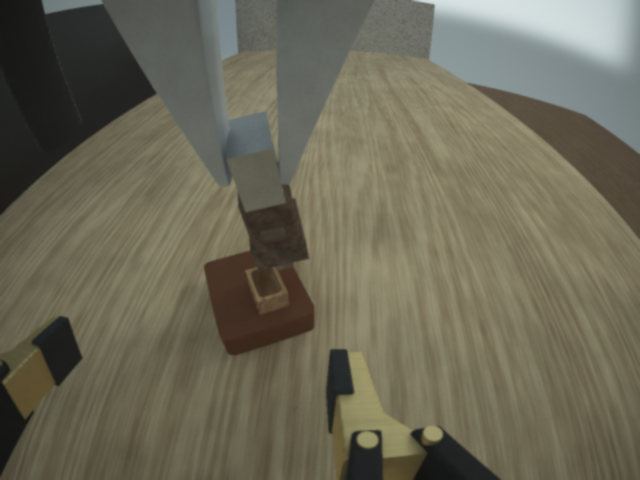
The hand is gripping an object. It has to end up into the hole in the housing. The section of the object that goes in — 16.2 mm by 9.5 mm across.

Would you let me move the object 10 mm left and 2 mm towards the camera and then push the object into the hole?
Not yet. Tilt the object's rear end 8° right and 10° away from the camera, pivoting on its tip. Turn it 12° counterclockwise, as seen from its rear end. Then make that move, and guide it straight in.
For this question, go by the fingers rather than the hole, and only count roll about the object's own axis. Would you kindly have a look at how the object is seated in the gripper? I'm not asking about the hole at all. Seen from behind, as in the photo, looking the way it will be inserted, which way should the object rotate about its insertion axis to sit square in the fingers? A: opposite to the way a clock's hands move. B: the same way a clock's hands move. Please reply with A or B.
B
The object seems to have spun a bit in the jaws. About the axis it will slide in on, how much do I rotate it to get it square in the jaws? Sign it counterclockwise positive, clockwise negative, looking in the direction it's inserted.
-8°
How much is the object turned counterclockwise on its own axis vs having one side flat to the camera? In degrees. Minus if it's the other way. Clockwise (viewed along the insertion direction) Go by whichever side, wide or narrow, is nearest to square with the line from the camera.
-6
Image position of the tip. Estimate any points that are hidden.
(283, 255)
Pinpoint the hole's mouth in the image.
(265, 281)
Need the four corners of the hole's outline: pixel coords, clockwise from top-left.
(249, 271), (271, 265), (283, 291), (259, 298)
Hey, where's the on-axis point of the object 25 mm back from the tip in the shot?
(272, 219)
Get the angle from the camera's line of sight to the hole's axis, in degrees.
42
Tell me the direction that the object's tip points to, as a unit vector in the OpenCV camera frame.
[0.08, 0.61, 0.79]
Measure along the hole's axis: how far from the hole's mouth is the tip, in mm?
14 mm
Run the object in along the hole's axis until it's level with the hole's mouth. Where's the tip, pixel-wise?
(285, 274)
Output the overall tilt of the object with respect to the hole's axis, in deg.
12
